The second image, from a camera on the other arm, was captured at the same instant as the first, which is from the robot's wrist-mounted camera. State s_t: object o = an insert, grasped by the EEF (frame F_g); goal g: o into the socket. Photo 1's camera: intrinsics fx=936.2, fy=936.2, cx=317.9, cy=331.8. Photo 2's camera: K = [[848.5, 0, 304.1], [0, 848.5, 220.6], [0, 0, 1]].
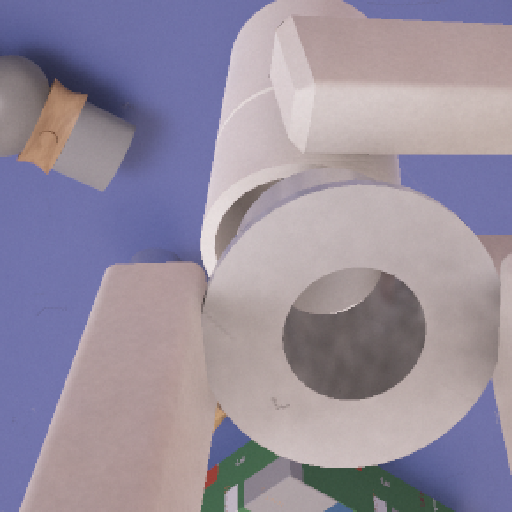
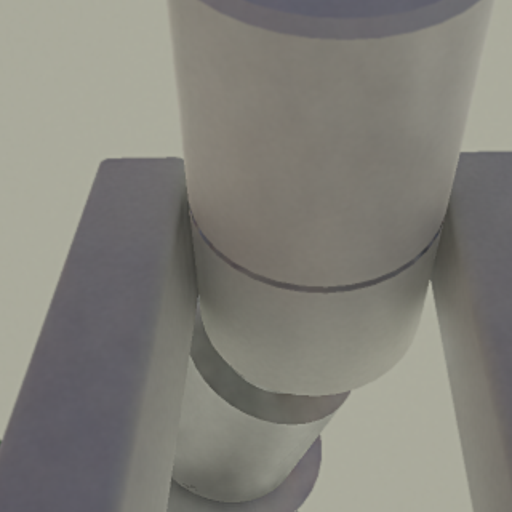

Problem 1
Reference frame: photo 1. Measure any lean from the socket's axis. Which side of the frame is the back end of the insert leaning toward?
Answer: Right

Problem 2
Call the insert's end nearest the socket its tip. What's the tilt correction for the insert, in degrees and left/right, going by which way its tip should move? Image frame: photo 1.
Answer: 7° right

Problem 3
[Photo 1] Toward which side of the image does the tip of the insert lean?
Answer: Left

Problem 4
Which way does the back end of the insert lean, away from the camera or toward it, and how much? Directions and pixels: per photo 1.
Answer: Toward the camera, 19 degrees.

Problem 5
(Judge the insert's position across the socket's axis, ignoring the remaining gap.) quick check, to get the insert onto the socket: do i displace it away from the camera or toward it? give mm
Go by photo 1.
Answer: away from the camera, 4 mm

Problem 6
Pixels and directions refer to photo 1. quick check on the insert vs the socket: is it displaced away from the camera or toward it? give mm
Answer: toward the camera, 4 mm

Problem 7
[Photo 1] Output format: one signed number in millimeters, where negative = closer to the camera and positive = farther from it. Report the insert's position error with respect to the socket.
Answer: -4

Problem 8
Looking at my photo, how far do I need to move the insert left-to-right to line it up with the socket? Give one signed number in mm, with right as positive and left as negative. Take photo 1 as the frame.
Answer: -3 mm

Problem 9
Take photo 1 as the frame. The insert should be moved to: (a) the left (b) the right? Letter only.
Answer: a

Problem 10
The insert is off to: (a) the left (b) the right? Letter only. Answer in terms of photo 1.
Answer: b
